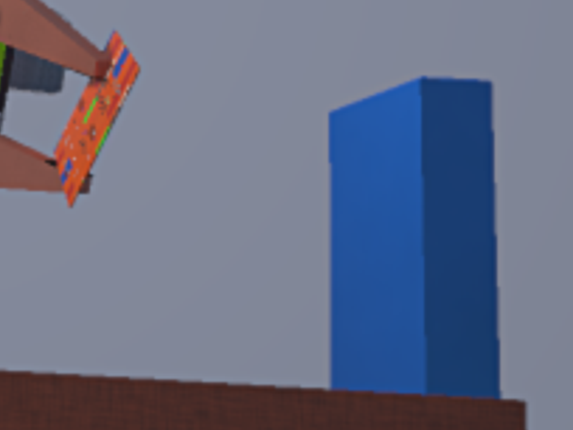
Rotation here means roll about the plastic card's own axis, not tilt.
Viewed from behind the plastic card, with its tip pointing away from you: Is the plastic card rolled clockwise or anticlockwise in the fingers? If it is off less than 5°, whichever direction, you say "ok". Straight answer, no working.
anticlockwise
